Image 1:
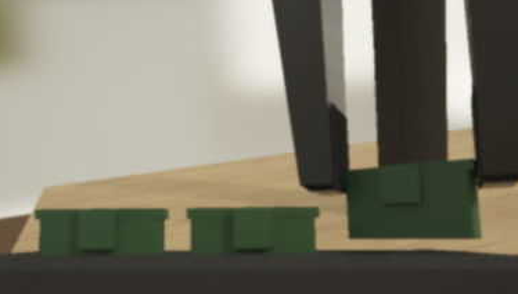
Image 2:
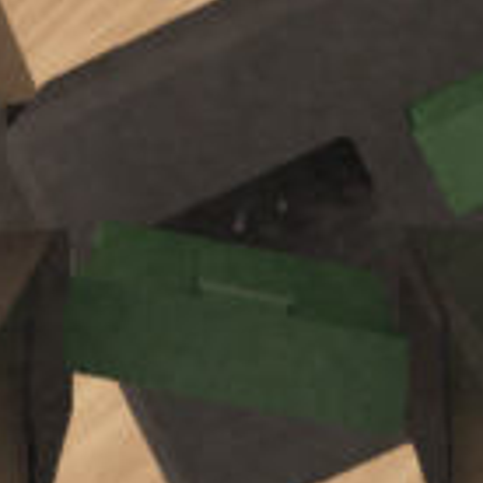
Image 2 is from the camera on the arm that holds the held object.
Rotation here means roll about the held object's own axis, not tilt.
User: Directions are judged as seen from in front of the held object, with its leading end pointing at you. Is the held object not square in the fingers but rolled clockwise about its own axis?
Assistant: no
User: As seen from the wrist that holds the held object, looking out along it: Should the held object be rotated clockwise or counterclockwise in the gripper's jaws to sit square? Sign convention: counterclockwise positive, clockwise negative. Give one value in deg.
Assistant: 11.5
